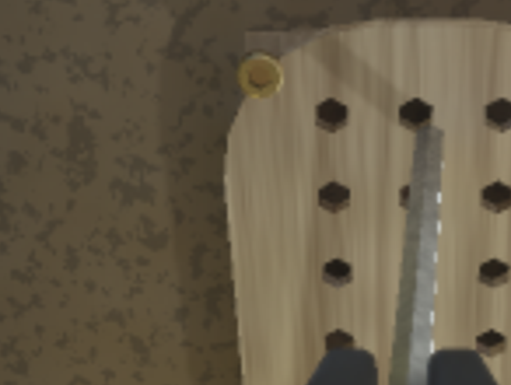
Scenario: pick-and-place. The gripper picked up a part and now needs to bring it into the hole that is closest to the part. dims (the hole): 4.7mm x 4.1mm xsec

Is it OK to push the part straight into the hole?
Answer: No. Tilt the part's tail end 2 degrees to the right, pivoting on its leading end. Move the part 1.6 mm to the left and 2.4 mm nearer to the camera. Then slide it straight in.
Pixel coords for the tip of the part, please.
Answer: (429, 137)
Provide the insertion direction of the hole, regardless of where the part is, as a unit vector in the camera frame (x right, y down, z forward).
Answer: [0.03, -0.57, 0.82]
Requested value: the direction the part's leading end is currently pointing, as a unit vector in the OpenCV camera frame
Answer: [0.07, -0.54, 0.84]
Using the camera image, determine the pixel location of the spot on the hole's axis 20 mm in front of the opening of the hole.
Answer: (415, 187)
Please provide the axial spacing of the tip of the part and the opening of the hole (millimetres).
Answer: 1.3 mm
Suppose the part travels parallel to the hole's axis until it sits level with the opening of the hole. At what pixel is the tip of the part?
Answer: (429, 133)
